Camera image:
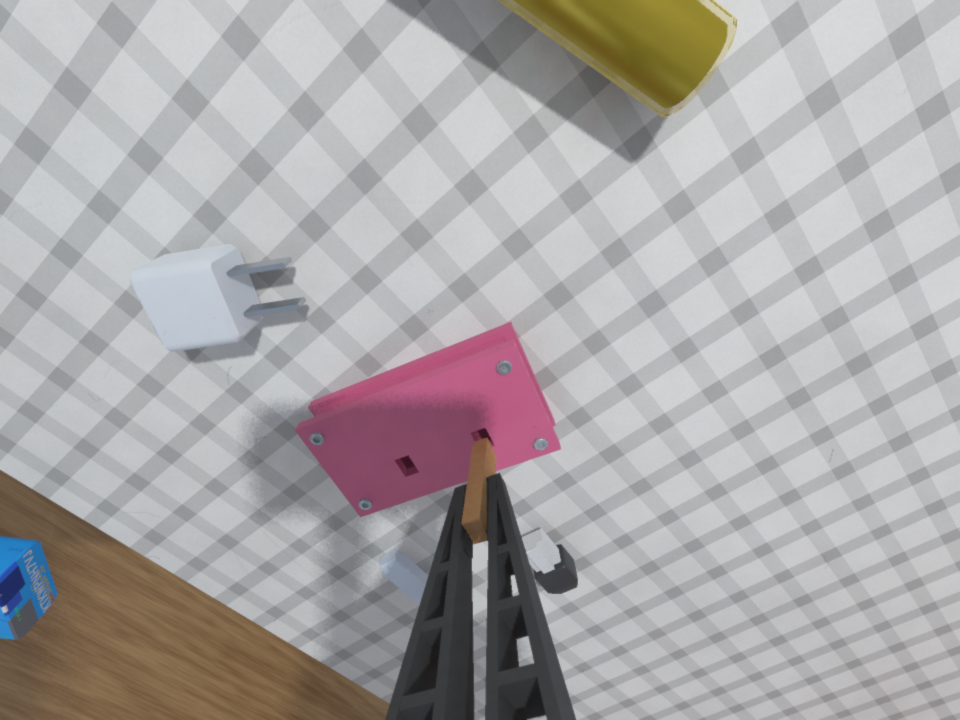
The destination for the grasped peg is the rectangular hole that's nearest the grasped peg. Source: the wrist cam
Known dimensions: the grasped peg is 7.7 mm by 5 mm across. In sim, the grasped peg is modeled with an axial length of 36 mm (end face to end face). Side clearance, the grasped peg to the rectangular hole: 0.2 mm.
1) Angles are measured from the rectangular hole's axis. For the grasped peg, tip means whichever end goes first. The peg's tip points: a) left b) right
b
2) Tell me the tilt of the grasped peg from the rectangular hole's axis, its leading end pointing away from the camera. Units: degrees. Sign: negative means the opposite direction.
3
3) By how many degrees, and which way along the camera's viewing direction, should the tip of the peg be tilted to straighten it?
3° toward the camera
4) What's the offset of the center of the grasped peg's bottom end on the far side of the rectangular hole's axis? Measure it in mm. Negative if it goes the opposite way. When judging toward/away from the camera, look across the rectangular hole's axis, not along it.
-0.4
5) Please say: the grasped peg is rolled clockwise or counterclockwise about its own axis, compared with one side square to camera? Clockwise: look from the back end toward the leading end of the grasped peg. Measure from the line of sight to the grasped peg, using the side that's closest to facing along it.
Counterclockwise
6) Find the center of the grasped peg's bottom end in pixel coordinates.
(484, 448)
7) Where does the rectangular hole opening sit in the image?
(482, 439)
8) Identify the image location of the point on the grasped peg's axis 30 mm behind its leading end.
(478, 514)
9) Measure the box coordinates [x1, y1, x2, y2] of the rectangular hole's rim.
[470, 427, 494, 450]
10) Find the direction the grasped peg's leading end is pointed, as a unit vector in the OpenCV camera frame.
[0.07, -0.42, 0.90]
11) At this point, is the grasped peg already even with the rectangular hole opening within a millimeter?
No
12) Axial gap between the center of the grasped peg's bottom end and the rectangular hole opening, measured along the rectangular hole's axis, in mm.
5.5 mm
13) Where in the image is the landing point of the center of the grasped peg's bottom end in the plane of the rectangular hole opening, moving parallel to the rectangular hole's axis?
(484, 438)
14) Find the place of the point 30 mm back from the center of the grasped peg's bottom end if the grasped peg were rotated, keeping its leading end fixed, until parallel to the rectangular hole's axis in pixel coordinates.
(486, 519)
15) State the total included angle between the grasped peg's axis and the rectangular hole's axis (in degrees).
5°
